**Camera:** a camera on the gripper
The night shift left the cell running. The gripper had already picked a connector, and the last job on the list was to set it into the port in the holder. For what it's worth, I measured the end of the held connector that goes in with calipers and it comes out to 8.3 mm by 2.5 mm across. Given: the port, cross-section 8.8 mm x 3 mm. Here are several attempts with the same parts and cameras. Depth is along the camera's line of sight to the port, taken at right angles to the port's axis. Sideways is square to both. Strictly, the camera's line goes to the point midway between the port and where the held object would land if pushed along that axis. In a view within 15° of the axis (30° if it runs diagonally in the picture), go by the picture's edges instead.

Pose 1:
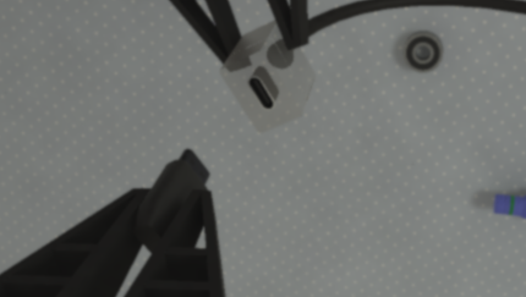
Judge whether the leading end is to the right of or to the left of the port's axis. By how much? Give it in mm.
5.3 mm left

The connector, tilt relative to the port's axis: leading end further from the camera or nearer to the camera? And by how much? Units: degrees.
0°

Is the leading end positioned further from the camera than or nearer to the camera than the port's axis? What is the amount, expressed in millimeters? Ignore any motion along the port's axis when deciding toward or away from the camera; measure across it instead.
12.1 mm further

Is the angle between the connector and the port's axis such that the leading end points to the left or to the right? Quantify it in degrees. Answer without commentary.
0°

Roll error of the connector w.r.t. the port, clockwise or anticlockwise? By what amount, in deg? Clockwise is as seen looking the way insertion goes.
2° anticlockwise
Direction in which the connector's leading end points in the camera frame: [0.05, -0.56, 0.83]

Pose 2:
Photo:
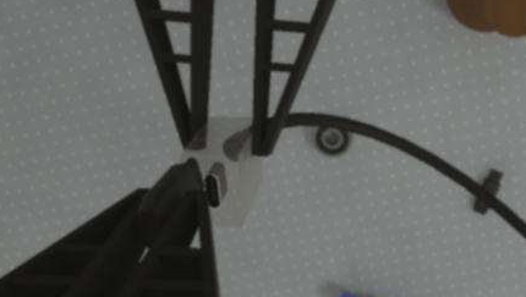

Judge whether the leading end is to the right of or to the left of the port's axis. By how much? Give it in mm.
5.1 mm left

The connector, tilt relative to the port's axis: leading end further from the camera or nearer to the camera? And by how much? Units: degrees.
5° further

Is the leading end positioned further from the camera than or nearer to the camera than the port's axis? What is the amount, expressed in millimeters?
3.8 mm nearer

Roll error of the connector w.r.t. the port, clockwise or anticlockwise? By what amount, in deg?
10° anticlockwise
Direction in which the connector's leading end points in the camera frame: [0.02, -0.41, 0.91]

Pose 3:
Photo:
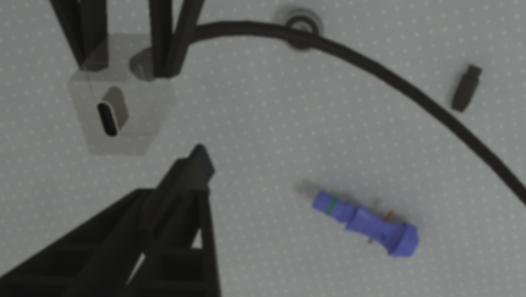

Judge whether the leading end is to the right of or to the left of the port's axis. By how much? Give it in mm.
21.7 mm right

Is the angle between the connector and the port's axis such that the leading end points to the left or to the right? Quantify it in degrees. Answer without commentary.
5° right

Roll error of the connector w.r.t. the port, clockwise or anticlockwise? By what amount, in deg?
11° anticlockwise
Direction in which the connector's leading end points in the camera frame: [0.16, -0.62, 0.77]

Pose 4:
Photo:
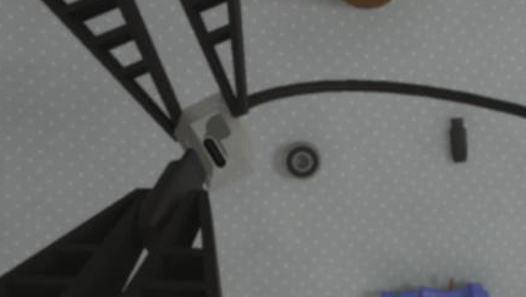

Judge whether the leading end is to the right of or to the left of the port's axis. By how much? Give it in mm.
3.6 mm left

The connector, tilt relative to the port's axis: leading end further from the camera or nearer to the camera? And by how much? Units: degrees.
15° nearer

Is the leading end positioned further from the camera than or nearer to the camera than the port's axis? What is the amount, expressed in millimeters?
4.5 mm nearer

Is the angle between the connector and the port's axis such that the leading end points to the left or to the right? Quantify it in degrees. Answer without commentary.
10° right

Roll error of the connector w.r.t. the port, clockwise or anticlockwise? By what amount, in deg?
8° clockwise
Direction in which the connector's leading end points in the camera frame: [0.05, -0.56, 0.83]

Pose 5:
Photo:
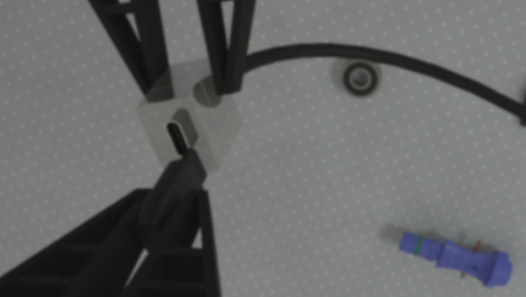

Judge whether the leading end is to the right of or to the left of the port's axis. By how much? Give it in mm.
6.1 mm right

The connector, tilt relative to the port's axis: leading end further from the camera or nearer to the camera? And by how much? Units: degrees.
0°

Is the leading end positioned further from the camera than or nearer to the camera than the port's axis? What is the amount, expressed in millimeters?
1.7 mm further

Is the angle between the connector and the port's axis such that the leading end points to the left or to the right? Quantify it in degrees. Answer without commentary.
0°

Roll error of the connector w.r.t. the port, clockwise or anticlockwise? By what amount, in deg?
3° anticlockwise
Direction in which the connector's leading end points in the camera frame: [0.05, -0.56, 0.83]

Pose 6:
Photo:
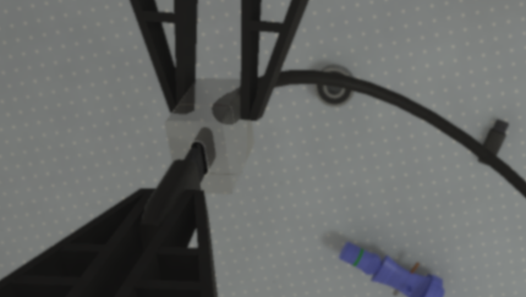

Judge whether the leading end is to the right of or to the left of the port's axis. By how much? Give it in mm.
0.0 mm

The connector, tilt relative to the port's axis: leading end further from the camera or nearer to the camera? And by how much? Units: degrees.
0°

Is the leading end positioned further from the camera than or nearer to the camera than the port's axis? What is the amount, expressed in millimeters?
0.0 mm

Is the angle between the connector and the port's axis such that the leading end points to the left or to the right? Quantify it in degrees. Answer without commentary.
0°

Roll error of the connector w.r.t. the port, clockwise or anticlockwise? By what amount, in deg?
0°
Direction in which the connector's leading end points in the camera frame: [0.05, -0.56, 0.83]

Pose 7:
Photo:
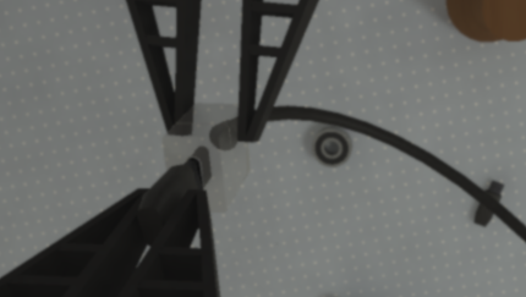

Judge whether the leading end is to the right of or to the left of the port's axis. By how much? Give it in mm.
0.1 mm right

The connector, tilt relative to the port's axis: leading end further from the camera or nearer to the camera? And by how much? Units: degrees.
6° further

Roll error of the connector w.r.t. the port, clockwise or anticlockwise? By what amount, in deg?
10° anticlockwise
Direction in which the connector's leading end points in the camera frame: [-0.01, -0.36, 0.93]
